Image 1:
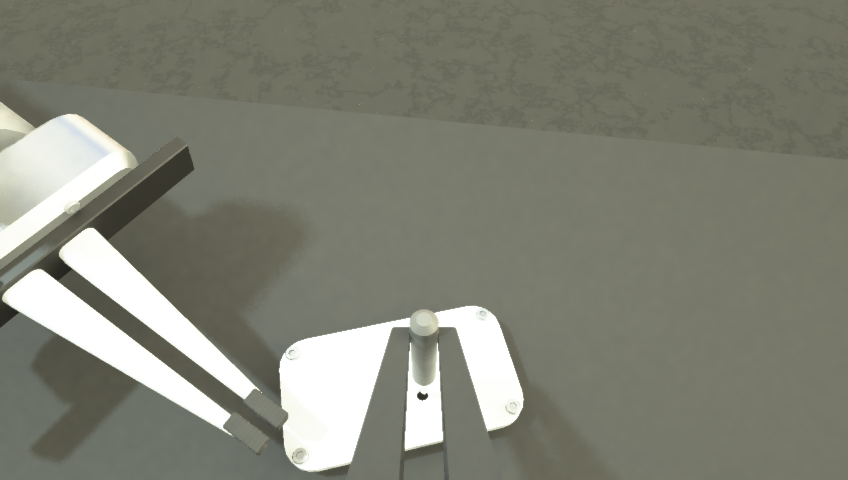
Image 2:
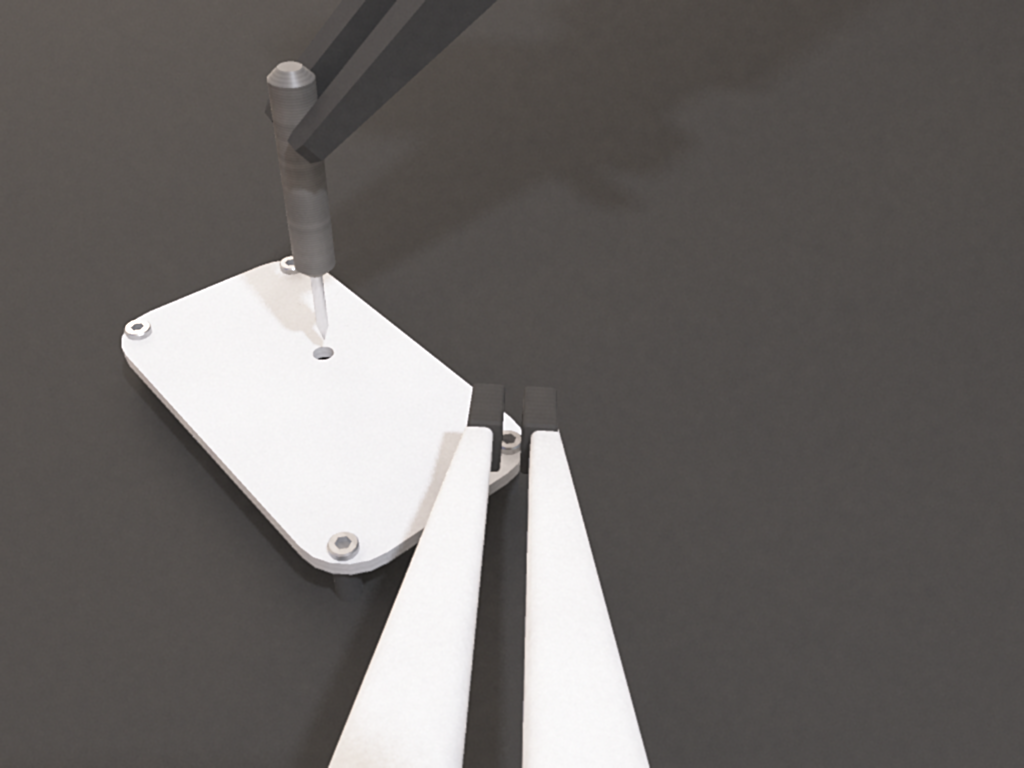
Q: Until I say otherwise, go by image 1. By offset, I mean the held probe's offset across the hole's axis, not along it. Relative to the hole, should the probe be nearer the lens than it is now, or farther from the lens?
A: Farther
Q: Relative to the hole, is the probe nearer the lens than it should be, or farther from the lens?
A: Nearer
